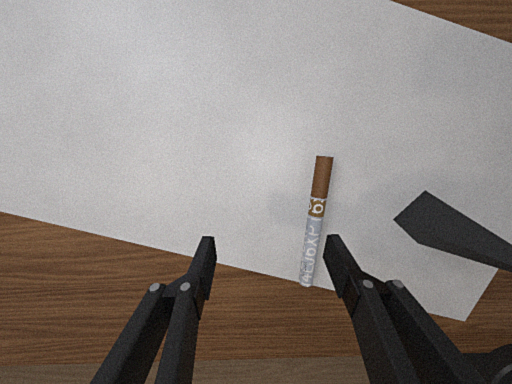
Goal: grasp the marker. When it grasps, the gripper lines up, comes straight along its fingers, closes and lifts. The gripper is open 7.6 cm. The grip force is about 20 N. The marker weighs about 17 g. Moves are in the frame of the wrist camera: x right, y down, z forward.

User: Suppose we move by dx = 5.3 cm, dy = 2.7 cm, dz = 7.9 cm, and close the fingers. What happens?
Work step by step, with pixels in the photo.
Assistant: Open fingertips: [279, 252] and [349, 251]
Their height above the table: 0.8 cm
Way in: clear.
The fingers overlap it by 1.2 cm from their tips.
Width at the pads: 1.5 cm
Once gripped, the pads press on it head-on.
Weight: about 17 g
Center of mass: [314, 223]
The pads can hold that.
Answer: It's held firmly, and lifts cleanly.
